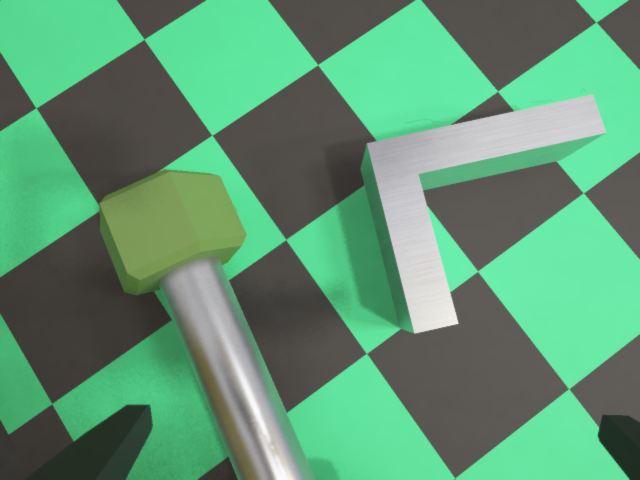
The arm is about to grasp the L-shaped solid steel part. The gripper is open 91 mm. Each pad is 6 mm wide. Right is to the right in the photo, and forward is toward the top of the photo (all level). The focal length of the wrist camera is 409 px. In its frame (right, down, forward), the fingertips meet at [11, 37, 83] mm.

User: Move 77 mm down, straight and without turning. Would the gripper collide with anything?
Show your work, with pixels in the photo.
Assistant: Path of the gripper's tip: [373, 420] to [350, 363]
Height above the table: 89 mm to 12 mm
After 55 mm, a finger hits the dumbbell at [220, 377].
Answer: Yes.

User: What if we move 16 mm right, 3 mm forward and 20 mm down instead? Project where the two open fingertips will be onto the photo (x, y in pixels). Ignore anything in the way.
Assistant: [246, 383] and [609, 390]

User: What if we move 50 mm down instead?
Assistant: [216, 373] and [497, 379]
